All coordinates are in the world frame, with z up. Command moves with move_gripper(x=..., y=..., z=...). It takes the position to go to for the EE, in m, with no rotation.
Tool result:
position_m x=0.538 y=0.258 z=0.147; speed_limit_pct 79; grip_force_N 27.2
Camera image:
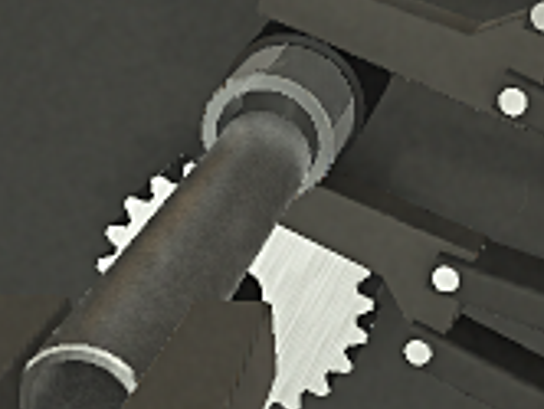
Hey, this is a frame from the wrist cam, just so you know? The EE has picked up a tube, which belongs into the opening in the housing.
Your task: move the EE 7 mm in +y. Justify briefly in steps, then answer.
Now at x=0.538 y=0.258 z=0.147
Move by x=0.000 y=0.007 z=0.000
x: 0.538 + 0.000 = 0.538
y: 0.258 + 0.007 = 0.265
z: 0.147 + 0.000 = 0.147
Final answer: move_gripper(x=0.538, y=0.265, z=0.147)
